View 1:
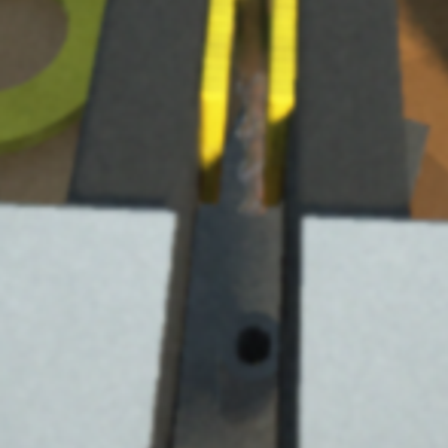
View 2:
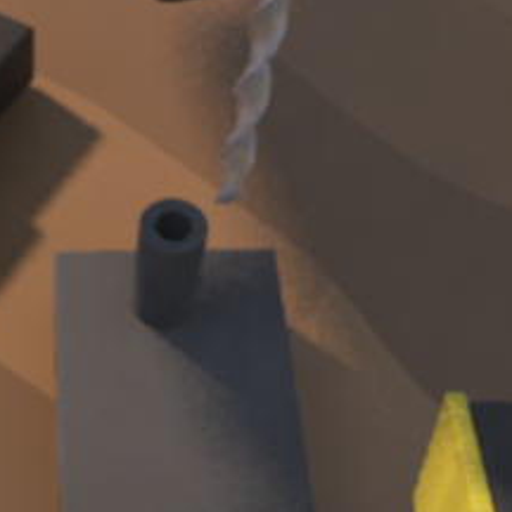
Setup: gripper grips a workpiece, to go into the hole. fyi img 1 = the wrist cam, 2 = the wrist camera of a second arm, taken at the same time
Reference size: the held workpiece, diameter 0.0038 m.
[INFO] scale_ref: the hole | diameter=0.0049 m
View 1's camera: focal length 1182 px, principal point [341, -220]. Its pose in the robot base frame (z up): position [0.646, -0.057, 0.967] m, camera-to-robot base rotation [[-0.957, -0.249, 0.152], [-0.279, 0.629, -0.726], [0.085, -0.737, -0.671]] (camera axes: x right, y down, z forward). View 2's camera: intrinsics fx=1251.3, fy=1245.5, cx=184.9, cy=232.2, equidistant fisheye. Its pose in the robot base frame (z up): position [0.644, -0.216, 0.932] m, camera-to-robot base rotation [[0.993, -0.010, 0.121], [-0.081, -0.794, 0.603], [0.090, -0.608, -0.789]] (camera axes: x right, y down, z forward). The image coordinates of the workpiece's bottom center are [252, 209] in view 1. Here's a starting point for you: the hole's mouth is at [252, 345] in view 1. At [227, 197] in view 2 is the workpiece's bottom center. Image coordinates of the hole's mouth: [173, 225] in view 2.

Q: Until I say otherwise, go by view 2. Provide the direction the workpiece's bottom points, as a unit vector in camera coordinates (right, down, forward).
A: [-0.12, 0.62, 0.77]
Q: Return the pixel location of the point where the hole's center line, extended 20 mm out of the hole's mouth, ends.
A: [188, 118]
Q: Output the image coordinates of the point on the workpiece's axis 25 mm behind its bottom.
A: [264, 33]
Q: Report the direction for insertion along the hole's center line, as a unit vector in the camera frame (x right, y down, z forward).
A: [-0.09, 0.61, 0.79]
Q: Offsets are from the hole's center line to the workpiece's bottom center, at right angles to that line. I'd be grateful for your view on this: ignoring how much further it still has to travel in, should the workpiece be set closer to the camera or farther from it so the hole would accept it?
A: farther
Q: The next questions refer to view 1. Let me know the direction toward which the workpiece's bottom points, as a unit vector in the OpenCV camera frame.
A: [-0.05, 0.73, 0.68]
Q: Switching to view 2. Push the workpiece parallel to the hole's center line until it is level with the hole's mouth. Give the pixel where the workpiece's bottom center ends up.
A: [211, 284]
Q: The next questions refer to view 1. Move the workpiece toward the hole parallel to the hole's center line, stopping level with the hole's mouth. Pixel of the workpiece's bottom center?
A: [248, 270]
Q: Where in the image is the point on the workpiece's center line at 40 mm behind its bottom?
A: [252, 25]
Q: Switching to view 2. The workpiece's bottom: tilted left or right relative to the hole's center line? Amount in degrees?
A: left, 2°
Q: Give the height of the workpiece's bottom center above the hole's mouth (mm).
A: 17.0 mm
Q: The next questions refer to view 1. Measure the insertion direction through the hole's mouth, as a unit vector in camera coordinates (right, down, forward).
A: [-0.09, 0.74, 0.67]
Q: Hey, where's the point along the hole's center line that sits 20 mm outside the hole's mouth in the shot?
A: [258, 276]
